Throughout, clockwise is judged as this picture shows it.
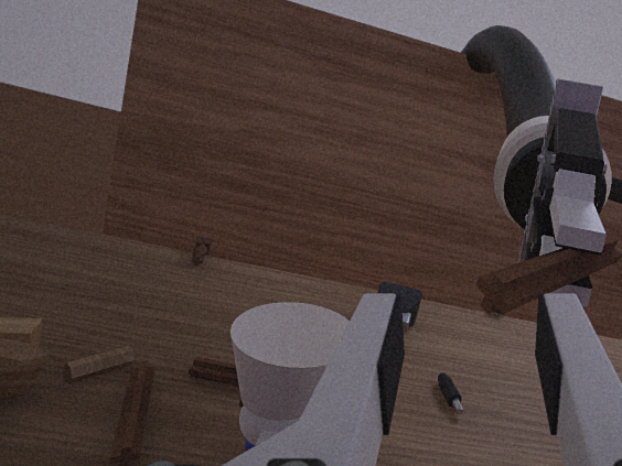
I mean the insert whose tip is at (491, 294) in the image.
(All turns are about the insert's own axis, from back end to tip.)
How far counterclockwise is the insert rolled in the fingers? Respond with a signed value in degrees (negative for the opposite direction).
-16
